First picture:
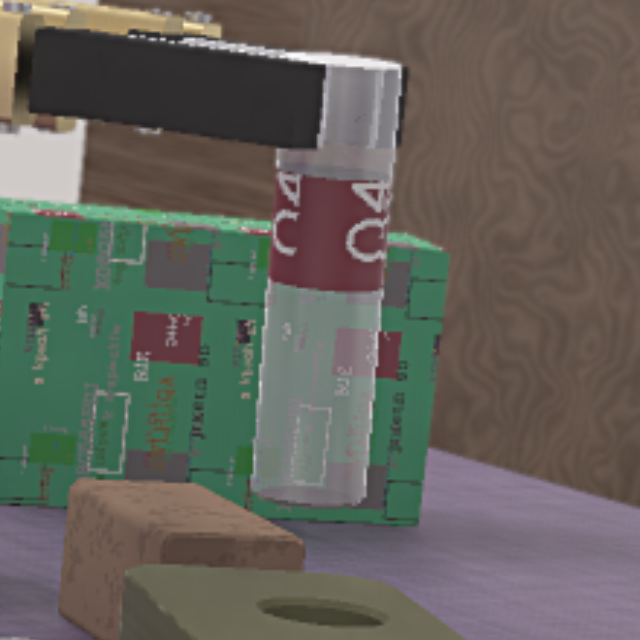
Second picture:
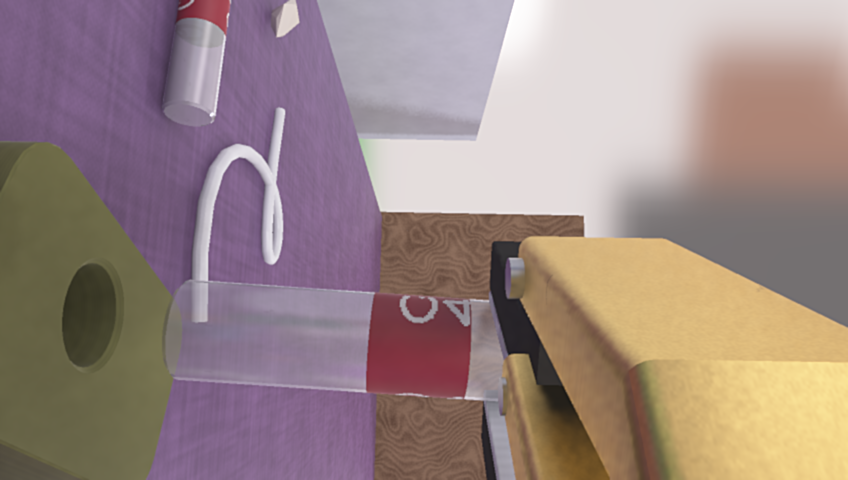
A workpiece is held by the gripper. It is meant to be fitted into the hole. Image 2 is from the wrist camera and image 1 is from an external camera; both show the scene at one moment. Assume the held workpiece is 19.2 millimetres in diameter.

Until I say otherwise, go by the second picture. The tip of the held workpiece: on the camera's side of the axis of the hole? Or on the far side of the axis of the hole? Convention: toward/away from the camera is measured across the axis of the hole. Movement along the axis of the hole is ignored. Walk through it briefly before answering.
The second picture: tip at (180, 328), hole at (96, 314)
The first picture: tip at (307, 497), hole at (323, 612)
Let g be the gap along the axis, d the offset away from the second picture's camera, and s the offset downward in the second picture
s ≈ 2.4 mm
In the second picture it looks 14.6 mm out along the axis: 0.88 g + 0.47 d = 14.6
In the first picture it looks 19.0 mm out along the axis: 0.98 g - 0.15 d - 0.13 s = 19.0
Solving: g = 19.0 mm, d = -4.5 mm
Answer: Camera's side
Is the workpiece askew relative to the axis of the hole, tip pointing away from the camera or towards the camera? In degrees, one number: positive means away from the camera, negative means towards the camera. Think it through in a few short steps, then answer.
If it were straight, the workpiece would be seen about 69° from end-on
It's seen about 70° from end-on
Its rear end leans 70 - 69 = 1° away from the camera, so its tip points towards the camera
Answer: -1
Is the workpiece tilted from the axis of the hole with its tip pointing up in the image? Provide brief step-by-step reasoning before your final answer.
Tip at (180, 328)
50 mm back along its center line: (438, 346)
If it were straight, that would be at (438, 333)
The difference has a component of 13.4 px down in the image
At about 5.21 px/mm, that's 13.4 / 5.21 = 2.6 mm
Its rear end leans asin(2.6 / 50) = 3° that way, so its tip points up in the image
Answer: Yes
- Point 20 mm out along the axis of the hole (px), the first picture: (336, 496)
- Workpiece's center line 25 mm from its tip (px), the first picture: (319, 352)
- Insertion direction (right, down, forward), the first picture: [-0.13, 0.98, 0.17]
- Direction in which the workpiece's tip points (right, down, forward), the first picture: [-0.11, 0.97, 0.22]
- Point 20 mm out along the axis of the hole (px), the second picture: (195, 316)
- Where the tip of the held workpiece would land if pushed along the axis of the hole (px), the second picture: (82, 327)
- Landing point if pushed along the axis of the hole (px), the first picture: (295, 606)
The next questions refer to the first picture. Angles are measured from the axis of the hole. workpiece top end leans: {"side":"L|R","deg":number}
{"side":"L","deg":2}
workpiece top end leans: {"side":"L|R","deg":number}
{"side":"L","deg":2}
